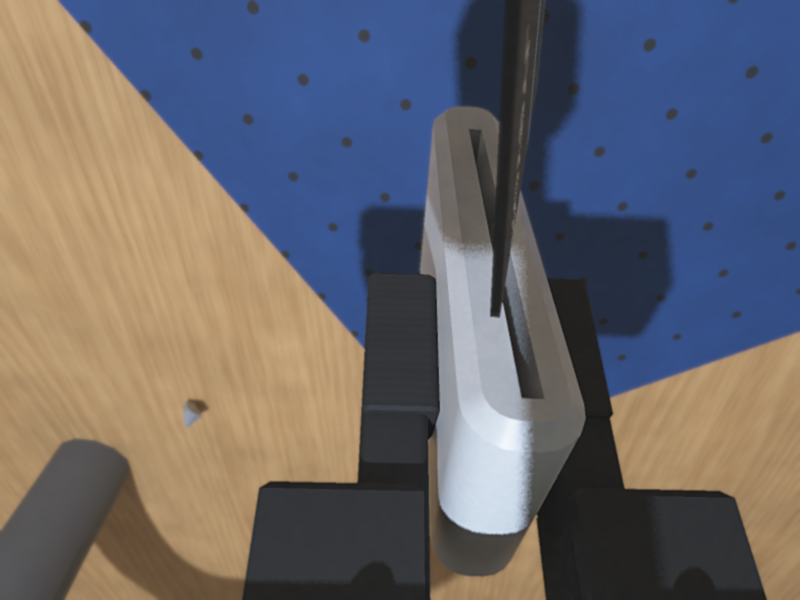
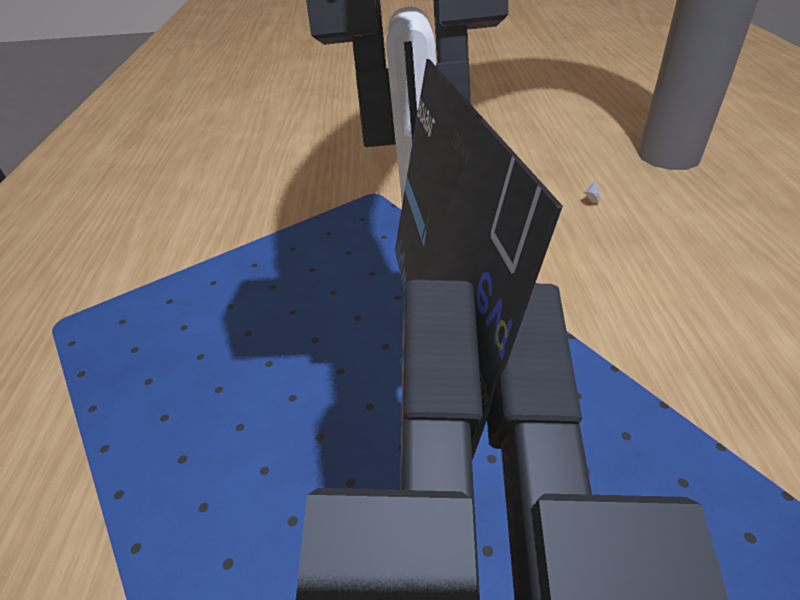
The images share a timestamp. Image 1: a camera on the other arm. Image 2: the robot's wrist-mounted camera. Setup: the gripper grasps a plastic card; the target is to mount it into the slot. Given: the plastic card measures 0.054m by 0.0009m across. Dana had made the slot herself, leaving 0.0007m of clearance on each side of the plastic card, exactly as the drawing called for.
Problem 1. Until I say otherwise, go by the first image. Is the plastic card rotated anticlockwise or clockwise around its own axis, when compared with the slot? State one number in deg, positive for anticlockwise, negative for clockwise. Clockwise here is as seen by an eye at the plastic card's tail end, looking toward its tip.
-14

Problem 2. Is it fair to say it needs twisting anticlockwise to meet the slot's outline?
Yes

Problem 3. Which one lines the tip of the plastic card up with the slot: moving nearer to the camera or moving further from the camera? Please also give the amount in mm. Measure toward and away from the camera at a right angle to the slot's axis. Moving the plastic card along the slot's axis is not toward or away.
2.2 mm nearer

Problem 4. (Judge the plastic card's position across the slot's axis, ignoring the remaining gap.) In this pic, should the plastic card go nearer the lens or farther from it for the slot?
Nearer

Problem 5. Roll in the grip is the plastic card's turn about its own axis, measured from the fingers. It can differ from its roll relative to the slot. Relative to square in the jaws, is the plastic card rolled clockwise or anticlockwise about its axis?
Clockwise

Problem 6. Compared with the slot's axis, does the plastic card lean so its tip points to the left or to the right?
Right

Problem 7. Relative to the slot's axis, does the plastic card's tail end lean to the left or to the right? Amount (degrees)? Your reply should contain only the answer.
7° left

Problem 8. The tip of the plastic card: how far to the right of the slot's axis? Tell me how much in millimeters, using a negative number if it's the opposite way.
1.5
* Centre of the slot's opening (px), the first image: (495, 225)
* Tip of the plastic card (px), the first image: (520, 167)
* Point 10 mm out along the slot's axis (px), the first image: (510, 158)
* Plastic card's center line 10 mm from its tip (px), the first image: (527, 87)
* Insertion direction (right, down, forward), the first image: [-0.04, 0.71, 0.70]
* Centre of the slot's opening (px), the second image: (416, 148)
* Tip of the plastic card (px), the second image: (410, 164)
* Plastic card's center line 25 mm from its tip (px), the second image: (425, 202)
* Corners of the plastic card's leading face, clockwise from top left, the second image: (425, 64), (428, 64), (398, 245), (395, 245)
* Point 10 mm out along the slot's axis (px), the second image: (417, 160)
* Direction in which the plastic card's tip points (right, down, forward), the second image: [-0.13, -0.57, 0.81]
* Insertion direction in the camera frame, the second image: [0.00, -0.57, 0.82]
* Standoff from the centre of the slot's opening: 7.9 mm
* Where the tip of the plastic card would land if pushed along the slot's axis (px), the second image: (409, 154)
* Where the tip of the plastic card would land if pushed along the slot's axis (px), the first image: (508, 218)
